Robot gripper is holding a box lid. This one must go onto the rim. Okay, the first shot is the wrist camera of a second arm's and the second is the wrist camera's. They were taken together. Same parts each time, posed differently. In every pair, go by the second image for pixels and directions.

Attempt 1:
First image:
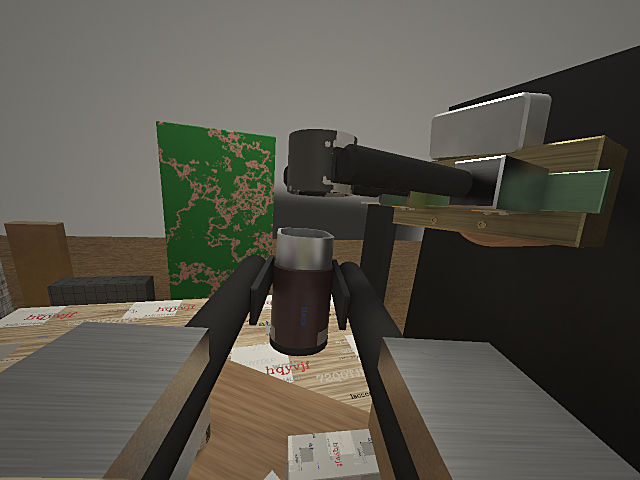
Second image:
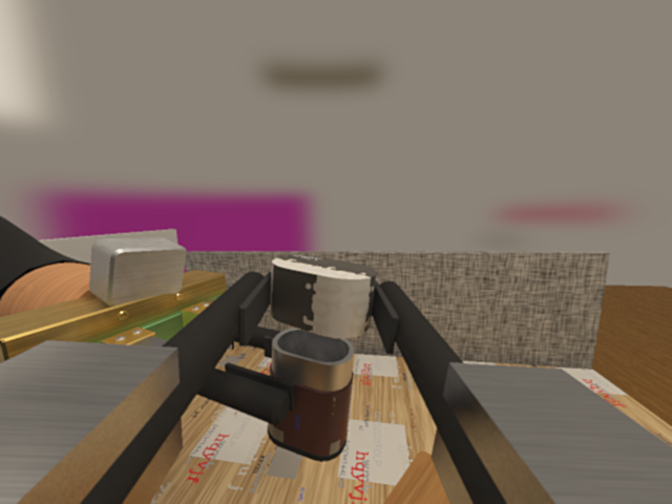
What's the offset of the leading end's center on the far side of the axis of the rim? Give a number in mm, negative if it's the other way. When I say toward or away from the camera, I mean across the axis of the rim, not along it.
-7
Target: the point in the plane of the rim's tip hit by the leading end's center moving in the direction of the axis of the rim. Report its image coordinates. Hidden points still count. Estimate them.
(316, 353)

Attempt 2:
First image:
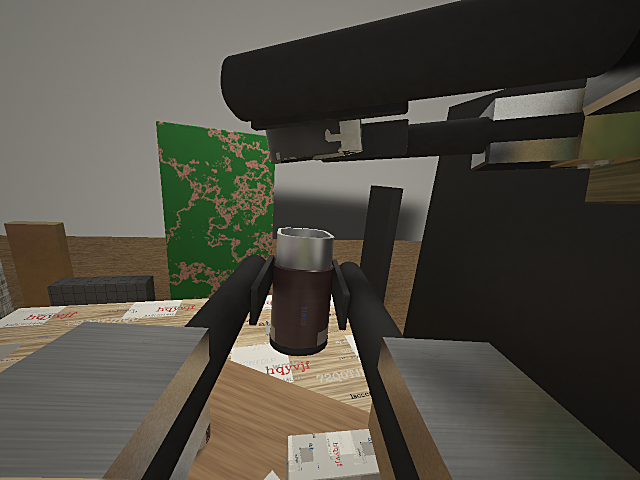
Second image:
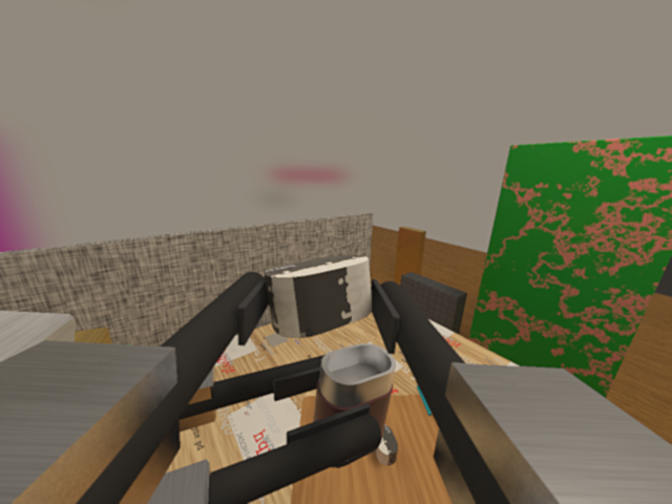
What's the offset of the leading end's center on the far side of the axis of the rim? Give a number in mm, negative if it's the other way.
-12
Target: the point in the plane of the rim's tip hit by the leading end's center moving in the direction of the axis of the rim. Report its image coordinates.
(317, 372)

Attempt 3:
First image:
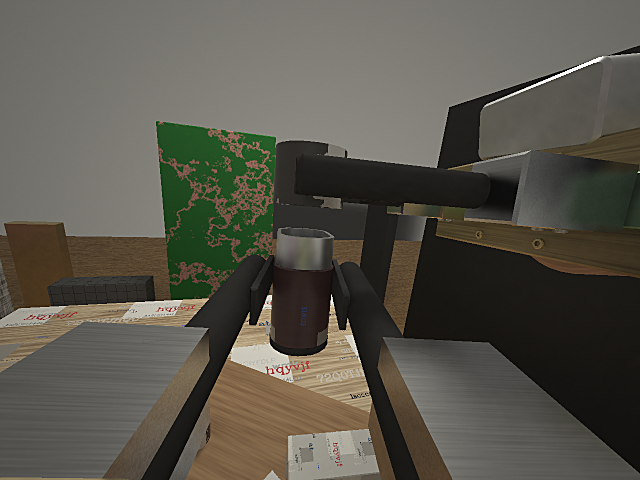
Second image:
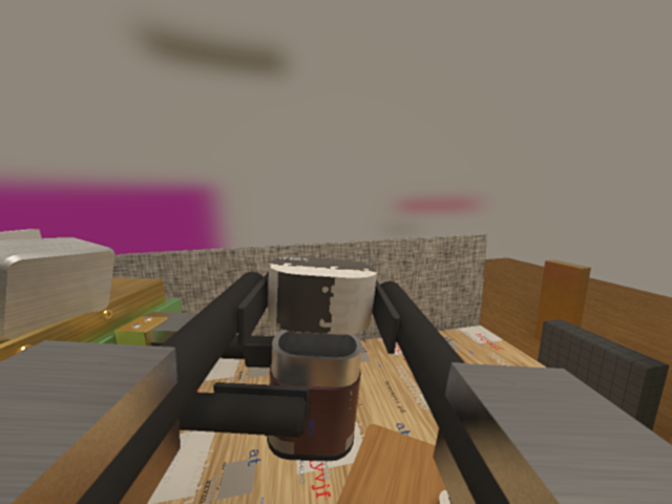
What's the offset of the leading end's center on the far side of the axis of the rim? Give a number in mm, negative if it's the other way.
0
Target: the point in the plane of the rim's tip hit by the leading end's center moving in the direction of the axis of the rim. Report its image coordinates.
(317, 341)

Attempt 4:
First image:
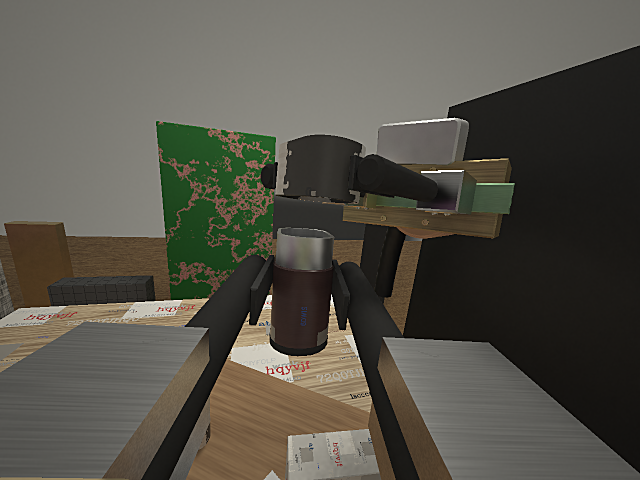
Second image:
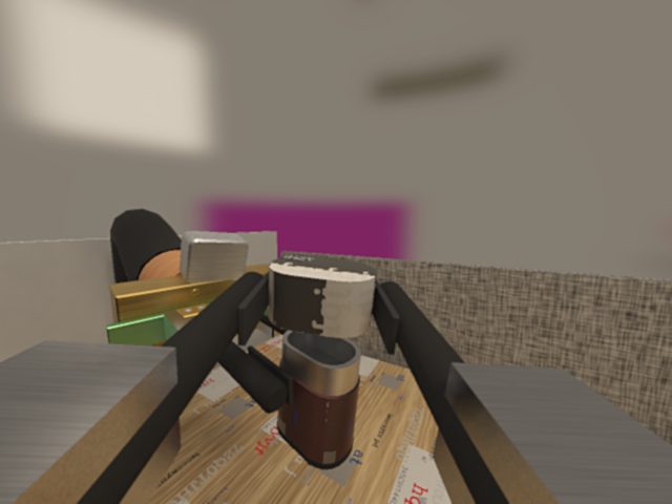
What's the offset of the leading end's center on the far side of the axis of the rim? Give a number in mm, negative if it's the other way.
-4
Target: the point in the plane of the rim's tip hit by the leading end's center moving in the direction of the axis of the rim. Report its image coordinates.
(317, 348)

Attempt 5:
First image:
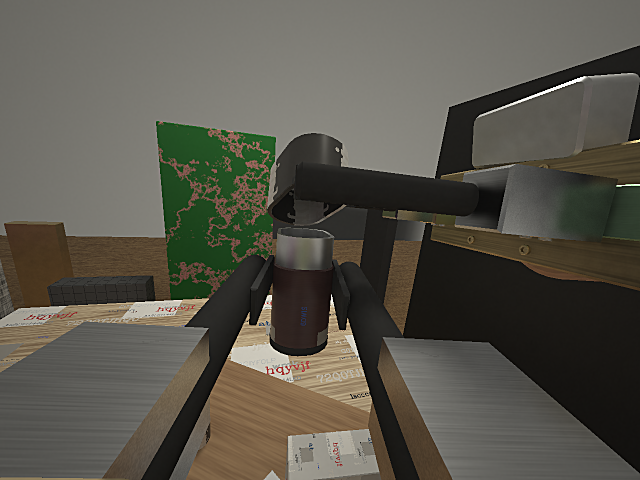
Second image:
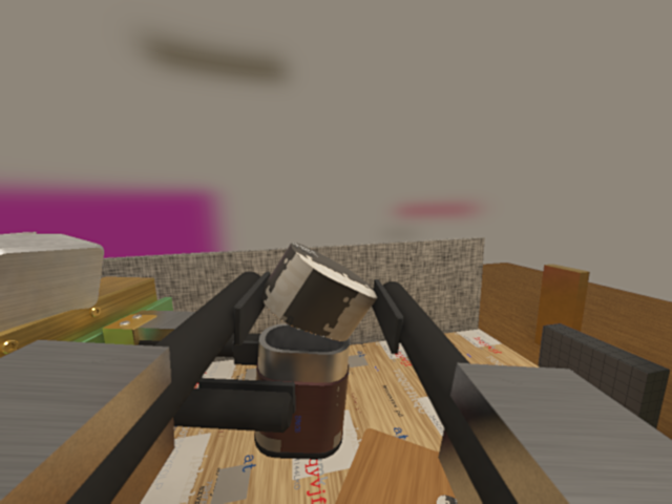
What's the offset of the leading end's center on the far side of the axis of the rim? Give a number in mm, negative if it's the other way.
0
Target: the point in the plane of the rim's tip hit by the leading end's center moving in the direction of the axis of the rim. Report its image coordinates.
(305, 337)
